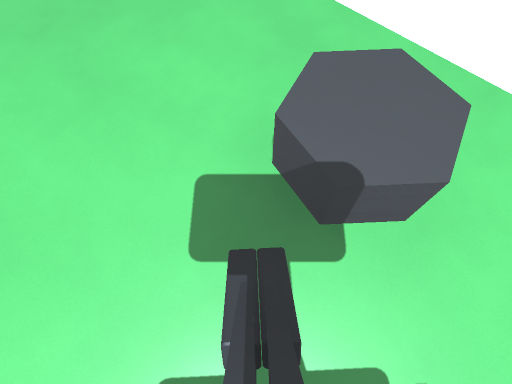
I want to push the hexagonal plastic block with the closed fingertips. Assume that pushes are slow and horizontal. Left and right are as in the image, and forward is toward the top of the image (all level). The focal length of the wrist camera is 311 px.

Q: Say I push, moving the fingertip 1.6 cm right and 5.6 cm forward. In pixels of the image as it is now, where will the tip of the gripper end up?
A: (293, 133)

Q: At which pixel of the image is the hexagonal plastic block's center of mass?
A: (360, 137)

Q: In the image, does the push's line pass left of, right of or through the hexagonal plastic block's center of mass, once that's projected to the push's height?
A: Left of it

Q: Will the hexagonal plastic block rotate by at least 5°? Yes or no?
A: Yes
